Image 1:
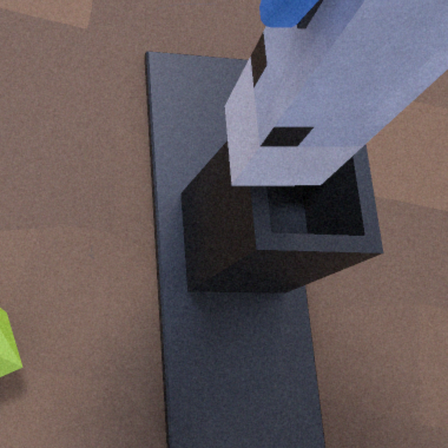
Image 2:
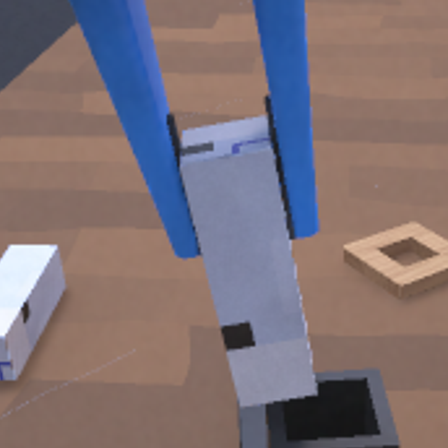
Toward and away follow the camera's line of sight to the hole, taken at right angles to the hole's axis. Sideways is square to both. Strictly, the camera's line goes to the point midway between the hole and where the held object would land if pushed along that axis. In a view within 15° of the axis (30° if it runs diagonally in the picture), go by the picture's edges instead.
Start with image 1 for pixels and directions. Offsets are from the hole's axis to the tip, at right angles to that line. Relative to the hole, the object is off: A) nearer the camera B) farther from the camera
A

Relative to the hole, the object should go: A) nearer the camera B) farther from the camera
B

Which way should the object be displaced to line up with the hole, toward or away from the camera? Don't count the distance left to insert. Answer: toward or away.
away

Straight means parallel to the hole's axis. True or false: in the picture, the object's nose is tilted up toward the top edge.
False

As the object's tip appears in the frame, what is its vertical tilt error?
Tip tilted down

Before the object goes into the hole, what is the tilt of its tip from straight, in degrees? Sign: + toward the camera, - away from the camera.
-6°

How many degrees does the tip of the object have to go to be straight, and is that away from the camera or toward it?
6°, toward the camera

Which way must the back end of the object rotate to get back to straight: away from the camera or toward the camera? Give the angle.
Away from the camera, 6°

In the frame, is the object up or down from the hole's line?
It's up from the line in the frame.
